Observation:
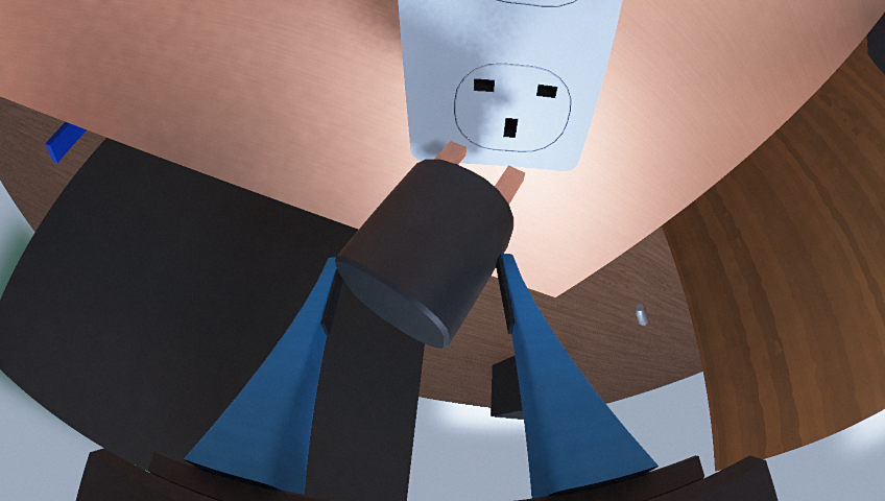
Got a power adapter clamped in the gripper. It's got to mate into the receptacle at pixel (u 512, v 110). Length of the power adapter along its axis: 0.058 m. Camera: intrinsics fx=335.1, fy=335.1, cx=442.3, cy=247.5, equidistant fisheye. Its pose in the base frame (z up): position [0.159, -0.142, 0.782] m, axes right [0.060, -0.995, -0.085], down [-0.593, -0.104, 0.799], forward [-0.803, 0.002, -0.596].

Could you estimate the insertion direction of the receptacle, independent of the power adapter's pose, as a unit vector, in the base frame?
[0.00, 0.00, -1.00]

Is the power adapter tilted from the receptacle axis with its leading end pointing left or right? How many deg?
27 degrees right

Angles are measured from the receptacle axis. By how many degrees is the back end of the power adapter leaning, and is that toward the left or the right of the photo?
27°, toward the left.

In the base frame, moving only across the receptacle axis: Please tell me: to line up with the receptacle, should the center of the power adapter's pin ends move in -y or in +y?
-y

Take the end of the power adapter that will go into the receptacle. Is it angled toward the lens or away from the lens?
Toward the lens

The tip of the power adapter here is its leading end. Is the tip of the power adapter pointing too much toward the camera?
Yes

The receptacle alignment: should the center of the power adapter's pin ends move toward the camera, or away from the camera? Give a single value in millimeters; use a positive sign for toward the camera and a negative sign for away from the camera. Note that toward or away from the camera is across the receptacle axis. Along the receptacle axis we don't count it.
17.7

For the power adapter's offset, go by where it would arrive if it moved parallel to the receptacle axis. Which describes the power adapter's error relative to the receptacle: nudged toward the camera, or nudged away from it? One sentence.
It's nudged away from the camera.

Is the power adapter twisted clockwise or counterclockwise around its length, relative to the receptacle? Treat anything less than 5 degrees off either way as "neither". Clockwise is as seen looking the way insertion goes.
neither

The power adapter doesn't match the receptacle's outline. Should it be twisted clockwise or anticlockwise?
anticlockwise
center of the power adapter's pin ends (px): [484, 177]
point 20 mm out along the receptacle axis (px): [517, 142]
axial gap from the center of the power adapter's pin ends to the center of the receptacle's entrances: 16.1 mm
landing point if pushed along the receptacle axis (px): [484, 151]
